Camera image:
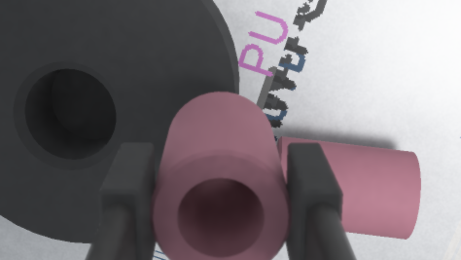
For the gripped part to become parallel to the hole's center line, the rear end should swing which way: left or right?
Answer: left
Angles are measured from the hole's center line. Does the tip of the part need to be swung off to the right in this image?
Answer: Yes.
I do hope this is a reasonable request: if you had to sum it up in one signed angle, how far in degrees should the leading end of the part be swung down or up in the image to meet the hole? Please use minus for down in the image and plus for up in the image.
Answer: -3.8°
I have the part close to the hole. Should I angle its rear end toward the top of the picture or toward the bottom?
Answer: Top
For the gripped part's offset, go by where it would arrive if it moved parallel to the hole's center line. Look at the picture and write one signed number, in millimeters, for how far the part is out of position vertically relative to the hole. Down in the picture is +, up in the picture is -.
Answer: +1.0 mm
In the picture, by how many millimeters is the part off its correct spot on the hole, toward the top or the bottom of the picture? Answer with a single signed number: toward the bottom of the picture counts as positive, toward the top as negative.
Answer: +1.0 mm
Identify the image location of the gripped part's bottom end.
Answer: (220, 143)
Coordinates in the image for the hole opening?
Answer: (67, 116)
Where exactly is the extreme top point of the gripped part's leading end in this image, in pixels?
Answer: (220, 91)
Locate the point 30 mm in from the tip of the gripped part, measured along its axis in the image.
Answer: (220, 213)
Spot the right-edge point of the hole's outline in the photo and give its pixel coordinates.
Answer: (114, 117)
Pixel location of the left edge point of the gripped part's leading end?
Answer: (167, 143)
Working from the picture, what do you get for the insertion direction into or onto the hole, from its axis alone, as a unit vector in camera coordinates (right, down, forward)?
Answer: [0.07, -0.20, 0.98]
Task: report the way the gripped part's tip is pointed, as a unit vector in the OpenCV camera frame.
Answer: [0.00, -0.27, 0.96]
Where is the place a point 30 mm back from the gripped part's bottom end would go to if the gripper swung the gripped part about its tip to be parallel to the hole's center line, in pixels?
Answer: (205, 200)
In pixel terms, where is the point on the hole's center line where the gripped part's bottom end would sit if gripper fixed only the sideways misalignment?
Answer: (43, 134)
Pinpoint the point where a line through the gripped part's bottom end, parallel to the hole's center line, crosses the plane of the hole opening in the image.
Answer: (225, 124)
